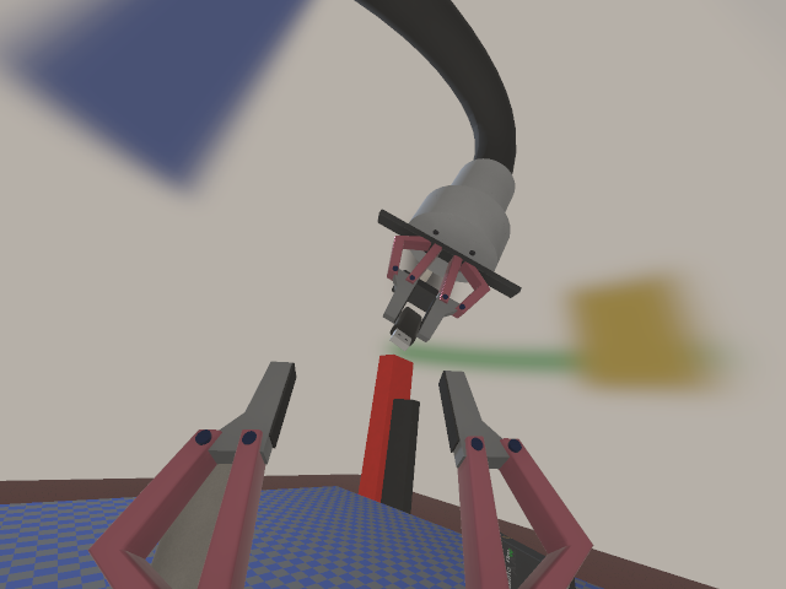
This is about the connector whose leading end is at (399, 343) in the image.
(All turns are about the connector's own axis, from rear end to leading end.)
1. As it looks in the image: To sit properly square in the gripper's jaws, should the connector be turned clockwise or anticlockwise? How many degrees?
anticlockwise, 6.0°
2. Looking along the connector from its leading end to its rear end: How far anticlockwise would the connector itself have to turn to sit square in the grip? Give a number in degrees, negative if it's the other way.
+6.0
